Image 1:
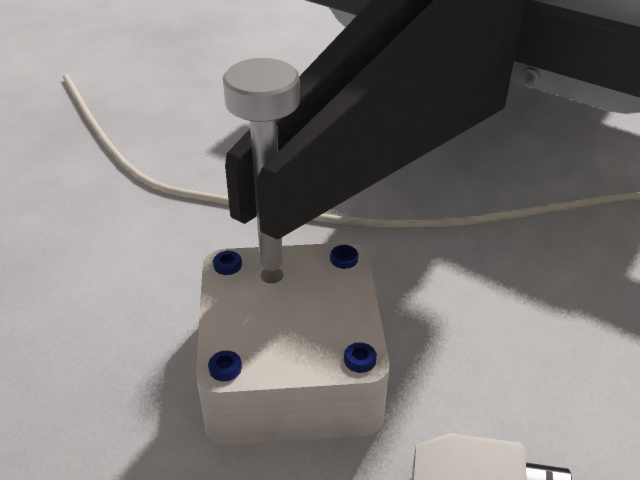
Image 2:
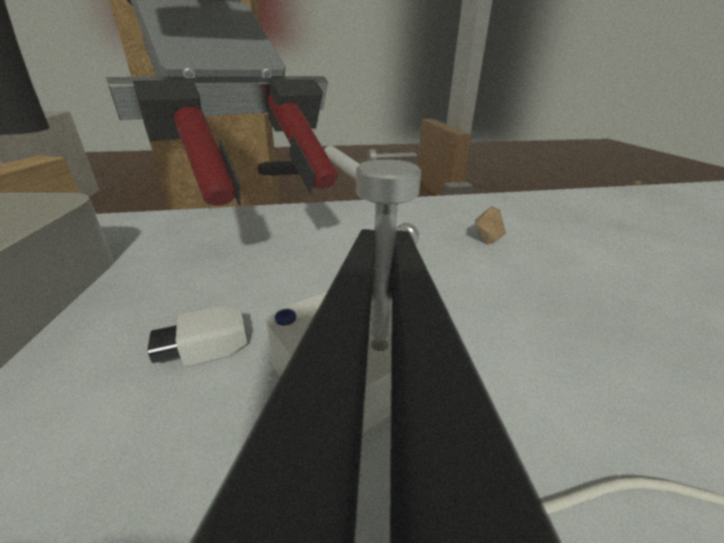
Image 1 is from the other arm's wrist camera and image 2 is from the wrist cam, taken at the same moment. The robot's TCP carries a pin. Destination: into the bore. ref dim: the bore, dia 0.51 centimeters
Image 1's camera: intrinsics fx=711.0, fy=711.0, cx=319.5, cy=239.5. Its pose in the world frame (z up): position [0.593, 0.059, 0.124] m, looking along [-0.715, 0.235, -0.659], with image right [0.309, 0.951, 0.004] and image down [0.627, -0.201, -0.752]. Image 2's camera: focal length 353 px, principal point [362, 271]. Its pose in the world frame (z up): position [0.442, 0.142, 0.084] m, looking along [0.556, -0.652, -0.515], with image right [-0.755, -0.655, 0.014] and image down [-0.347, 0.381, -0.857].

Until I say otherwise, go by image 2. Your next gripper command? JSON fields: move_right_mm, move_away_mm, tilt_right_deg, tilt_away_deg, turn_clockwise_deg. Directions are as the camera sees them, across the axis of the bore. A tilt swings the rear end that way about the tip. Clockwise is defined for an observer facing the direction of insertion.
{"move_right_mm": 0.1, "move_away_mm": 0.0, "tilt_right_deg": 0, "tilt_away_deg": 0, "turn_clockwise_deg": 0}
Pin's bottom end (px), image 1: [271, 271]
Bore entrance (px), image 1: [271, 275]
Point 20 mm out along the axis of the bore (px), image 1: [267, 202]
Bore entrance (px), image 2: [379, 344]
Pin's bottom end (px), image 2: [379, 340]
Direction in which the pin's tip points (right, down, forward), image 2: [-0.01, 0.86, 0.52]
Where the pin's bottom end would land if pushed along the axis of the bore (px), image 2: [379, 344]
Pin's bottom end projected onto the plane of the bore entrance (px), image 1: [272, 275]
